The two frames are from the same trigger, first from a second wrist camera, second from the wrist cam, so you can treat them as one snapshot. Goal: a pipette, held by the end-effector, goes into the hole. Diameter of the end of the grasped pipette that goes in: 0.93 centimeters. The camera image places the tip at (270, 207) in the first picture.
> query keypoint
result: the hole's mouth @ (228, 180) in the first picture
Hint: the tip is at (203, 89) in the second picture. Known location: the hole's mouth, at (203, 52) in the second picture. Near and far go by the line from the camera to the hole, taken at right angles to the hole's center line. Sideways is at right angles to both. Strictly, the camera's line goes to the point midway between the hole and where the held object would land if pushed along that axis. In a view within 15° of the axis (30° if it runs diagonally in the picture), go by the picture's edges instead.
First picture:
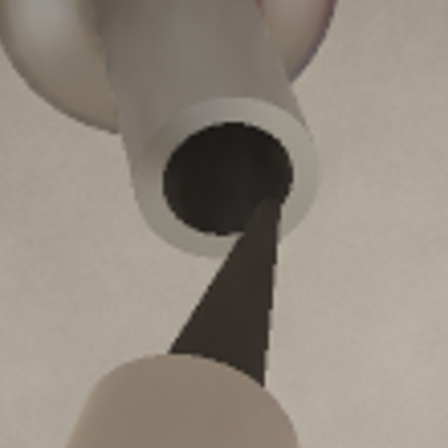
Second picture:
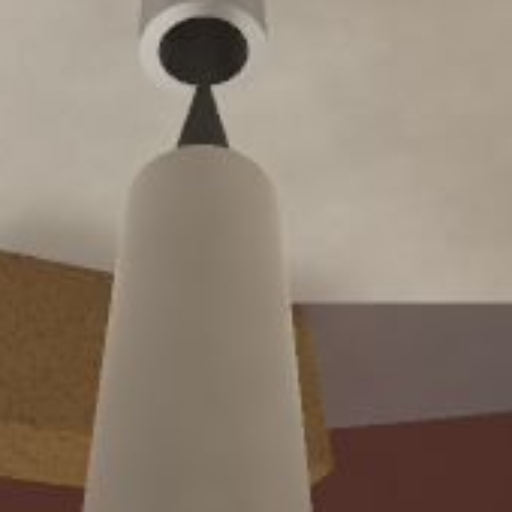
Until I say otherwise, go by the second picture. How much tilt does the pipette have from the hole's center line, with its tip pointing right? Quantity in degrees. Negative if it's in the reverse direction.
+1

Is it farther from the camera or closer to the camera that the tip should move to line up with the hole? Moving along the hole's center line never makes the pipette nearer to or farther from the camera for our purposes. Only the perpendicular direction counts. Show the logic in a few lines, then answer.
The second picture: tip at (203, 89), hole at (203, 52)
The first picture: tip at (270, 207), hole at (228, 180)
Let g be the gap along the axis, d the offset away from the second picture's camera, and s the offset to the right in the second picture
s ≈ -0.1 mm
In the second picture it looks 4.7 mm out along the axis: 0.63 g + 0.78 d = 4.7
In the first picture it looks 2.8 mm across the axis (right is positive): 0.89 d + 0.46 s = 2.8
Solving: g = 3.5 mm, d = 3.2 mm
Answer: Closer

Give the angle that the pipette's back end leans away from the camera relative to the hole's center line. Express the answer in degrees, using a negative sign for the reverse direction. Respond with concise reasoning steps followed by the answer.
If it were straight, the pipette would be seen about 40° from end-on
It's seen about 21° from end-on
Its back end leans 40 - 21 = 19° closer to the camera, so its tip points farther from the camera
Answer: -19

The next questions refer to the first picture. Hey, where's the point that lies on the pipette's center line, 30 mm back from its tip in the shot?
(203, 406)

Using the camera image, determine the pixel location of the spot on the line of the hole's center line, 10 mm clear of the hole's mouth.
(247, 243)

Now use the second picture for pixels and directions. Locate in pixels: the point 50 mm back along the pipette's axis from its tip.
(201, 289)

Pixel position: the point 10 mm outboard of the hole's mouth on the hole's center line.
(204, 104)

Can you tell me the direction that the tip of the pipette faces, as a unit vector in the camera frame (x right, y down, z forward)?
[0.02, -0.42, 0.91]

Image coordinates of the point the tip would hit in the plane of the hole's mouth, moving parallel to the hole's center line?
(203, 71)

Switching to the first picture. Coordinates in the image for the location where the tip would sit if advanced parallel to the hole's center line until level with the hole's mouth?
(262, 185)
